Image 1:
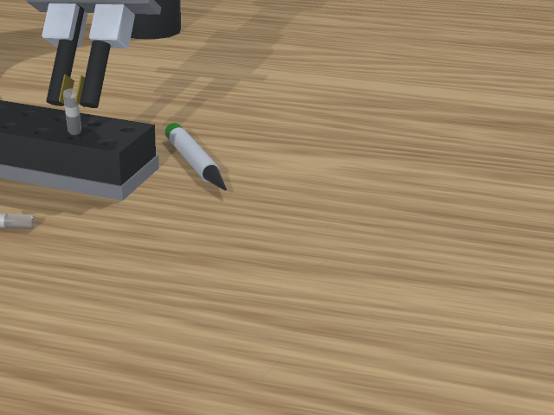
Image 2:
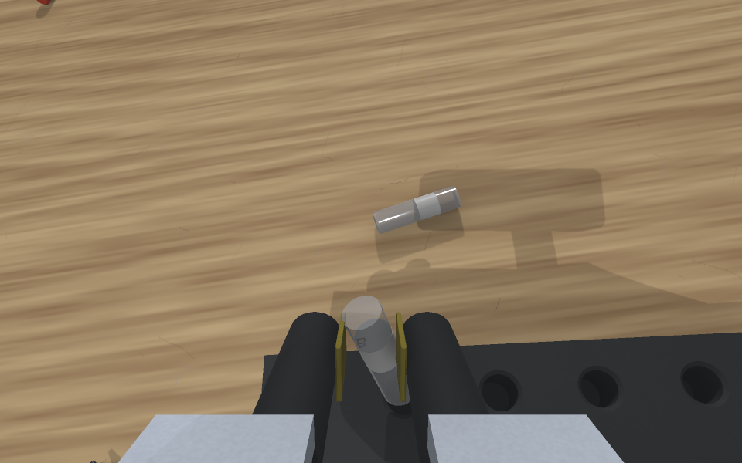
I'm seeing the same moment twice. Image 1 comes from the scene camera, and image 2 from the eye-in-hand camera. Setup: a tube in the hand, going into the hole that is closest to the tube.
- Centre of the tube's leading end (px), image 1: (74, 130)
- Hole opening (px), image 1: (75, 136)
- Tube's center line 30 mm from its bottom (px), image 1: (71, 102)
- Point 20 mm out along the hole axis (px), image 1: (73, 112)
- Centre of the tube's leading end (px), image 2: (400, 390)
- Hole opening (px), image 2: (403, 396)
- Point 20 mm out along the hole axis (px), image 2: (400, 386)
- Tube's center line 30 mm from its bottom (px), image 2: (371, 332)
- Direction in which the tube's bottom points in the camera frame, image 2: [0.29, 0.72, 0.64]
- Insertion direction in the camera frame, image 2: [0.10, 0.44, 0.89]
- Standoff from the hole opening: 5.6 mm
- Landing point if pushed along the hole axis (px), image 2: (401, 393)
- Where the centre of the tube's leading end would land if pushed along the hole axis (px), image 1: (75, 137)
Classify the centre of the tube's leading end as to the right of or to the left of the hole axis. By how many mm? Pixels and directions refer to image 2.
Left, 0.6 mm
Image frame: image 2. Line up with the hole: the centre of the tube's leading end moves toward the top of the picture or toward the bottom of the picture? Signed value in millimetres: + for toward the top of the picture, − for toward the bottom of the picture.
-0.8
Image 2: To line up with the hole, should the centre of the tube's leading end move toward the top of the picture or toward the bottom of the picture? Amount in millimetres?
Down, 0.8 mm
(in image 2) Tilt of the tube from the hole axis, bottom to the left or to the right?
Right
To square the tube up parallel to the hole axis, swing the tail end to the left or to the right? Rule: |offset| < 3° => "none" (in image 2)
Right
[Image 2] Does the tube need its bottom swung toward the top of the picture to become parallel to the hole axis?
Yes
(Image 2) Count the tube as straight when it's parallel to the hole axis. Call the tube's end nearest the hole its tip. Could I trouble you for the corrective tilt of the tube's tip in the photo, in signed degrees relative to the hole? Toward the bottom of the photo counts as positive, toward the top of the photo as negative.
-21°
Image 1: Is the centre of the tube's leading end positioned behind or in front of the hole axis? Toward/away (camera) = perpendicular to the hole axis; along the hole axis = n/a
In front
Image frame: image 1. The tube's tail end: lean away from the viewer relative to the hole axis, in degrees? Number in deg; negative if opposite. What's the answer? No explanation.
-24
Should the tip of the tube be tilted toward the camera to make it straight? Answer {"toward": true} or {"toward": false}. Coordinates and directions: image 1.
{"toward": true}
